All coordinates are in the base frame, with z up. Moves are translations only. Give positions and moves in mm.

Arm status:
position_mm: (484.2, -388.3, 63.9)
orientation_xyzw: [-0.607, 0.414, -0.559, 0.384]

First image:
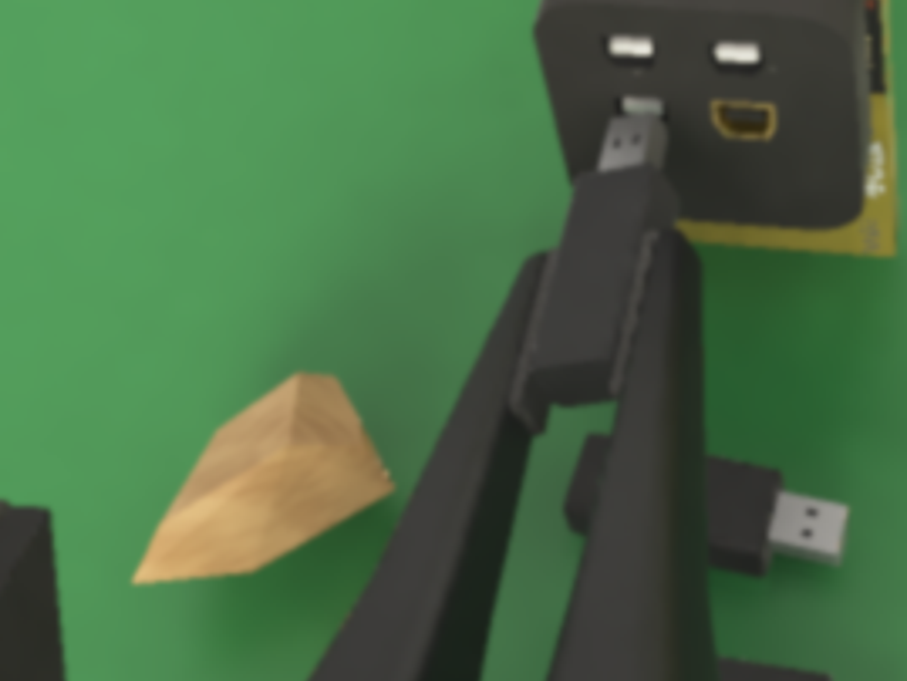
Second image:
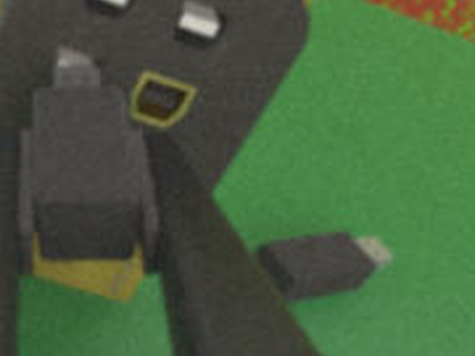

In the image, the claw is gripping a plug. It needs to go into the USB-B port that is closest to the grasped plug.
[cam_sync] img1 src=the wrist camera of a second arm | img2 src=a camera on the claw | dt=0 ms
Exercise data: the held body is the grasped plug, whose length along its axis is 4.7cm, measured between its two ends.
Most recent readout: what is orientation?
[-0.607, 0.414, -0.559, 0.384]
